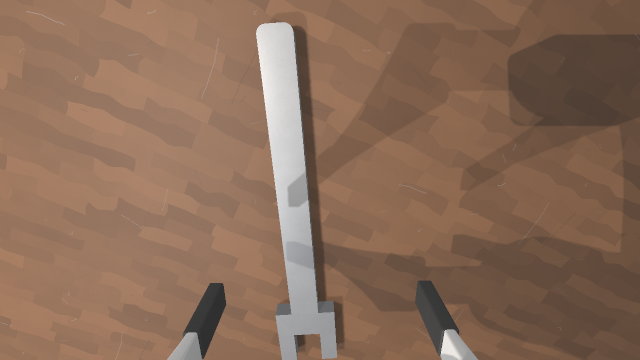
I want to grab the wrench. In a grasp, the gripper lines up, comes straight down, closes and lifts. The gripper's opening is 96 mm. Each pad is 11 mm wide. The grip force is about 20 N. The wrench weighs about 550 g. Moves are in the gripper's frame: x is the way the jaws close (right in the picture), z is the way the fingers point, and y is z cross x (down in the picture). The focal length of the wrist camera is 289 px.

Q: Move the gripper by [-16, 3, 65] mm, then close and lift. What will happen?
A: It's held firmly, and lifts cleanly.
